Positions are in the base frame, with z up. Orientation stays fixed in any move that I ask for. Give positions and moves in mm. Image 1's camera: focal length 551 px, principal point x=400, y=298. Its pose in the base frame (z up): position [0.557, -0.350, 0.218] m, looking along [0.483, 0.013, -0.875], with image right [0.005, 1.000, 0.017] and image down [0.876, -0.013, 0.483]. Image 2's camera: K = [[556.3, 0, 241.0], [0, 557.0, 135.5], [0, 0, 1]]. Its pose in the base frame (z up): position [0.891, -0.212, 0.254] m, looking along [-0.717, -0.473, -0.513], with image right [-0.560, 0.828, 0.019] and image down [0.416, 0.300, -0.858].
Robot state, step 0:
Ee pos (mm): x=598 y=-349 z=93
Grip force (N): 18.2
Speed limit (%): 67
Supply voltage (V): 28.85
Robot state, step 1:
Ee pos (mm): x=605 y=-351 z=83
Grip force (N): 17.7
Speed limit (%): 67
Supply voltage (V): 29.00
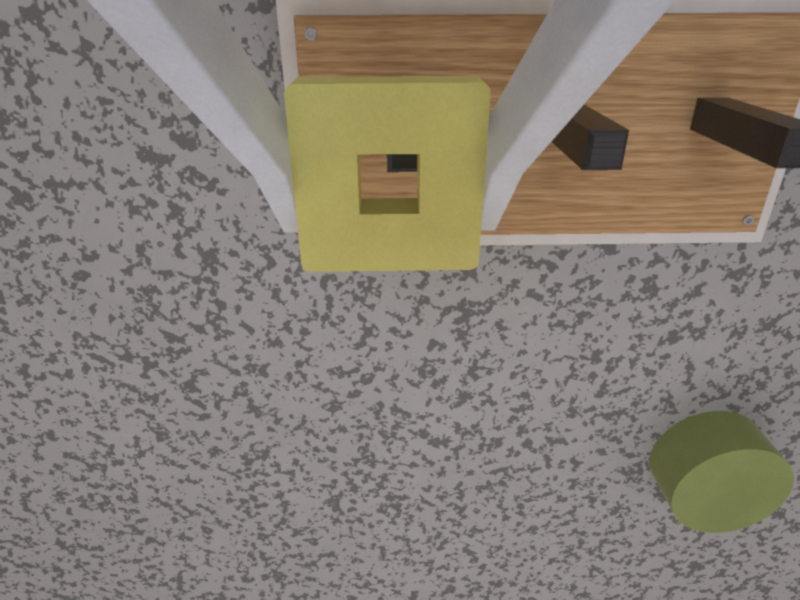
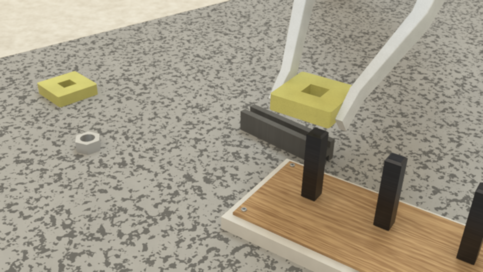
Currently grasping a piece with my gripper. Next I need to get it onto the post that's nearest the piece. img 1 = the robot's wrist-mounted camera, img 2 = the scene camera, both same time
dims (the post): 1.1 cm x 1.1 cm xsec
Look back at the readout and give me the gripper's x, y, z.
x=605 y=-351 z=83
